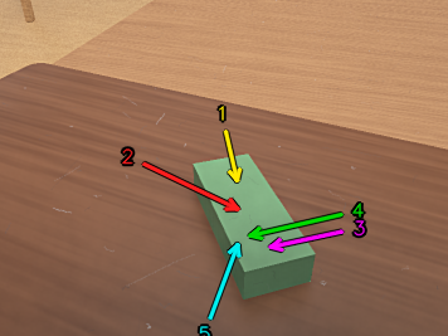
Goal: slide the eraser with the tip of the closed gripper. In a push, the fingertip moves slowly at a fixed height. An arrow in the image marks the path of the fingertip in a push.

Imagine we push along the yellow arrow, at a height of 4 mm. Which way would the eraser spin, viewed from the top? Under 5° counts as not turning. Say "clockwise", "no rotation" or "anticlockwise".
no rotation
